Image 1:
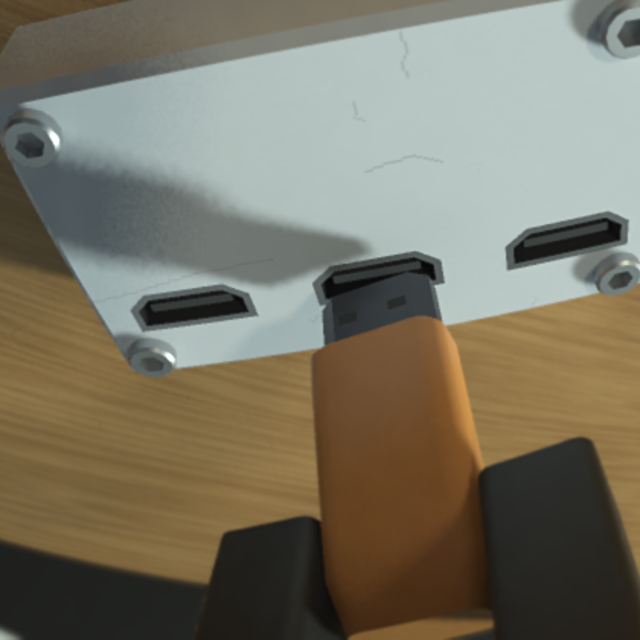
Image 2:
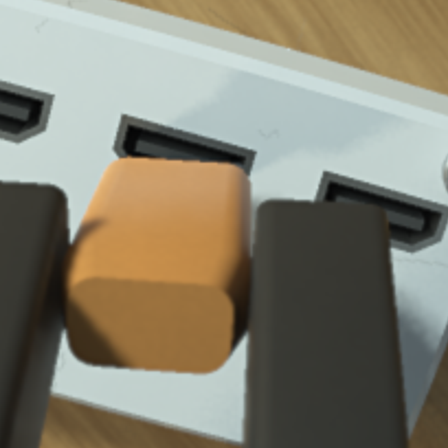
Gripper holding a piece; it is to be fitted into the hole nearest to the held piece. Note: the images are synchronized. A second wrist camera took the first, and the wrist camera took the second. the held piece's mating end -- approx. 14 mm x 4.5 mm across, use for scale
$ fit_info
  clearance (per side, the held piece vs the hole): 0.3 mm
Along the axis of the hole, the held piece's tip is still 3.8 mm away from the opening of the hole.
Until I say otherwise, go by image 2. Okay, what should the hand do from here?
Roll the piece 12° clockwise, as seen from its tail end. Shift the piece 1.1 mm towards the camera. Then push it straight in.
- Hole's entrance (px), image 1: (377, 277)
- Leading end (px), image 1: (375, 294)
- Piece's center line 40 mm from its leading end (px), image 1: (422, 610)
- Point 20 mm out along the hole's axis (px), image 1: (396, 408)
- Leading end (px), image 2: (181, 178)
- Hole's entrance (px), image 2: (181, 159)
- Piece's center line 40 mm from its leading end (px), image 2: (151, 315)
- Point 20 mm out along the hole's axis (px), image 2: (169, 211)
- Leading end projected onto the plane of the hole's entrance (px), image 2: (183, 169)
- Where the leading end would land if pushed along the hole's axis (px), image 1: (372, 272)
